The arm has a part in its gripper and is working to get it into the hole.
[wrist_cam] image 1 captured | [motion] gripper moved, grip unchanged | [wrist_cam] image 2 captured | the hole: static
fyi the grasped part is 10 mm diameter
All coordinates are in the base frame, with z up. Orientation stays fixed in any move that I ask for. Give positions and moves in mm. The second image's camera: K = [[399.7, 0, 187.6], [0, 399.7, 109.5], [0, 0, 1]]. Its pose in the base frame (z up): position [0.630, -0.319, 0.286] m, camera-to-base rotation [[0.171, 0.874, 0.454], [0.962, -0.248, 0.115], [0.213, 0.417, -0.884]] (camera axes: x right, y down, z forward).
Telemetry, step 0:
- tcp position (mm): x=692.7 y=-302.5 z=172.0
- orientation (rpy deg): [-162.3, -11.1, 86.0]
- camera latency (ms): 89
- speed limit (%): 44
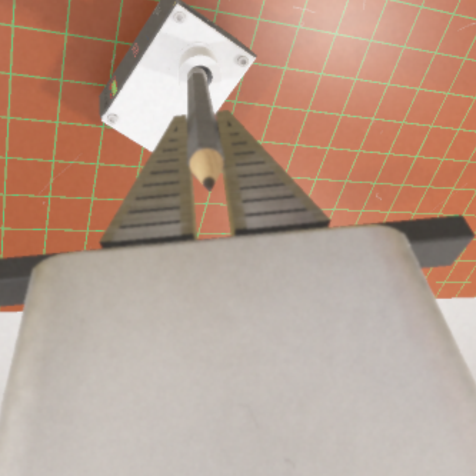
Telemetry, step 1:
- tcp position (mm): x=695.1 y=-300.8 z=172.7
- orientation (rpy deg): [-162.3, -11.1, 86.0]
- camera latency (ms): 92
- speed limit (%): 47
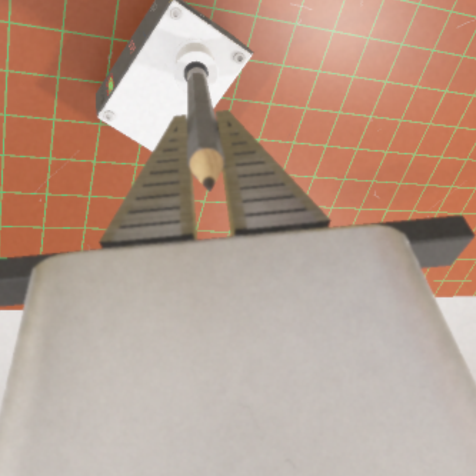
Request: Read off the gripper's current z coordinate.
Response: 172.7
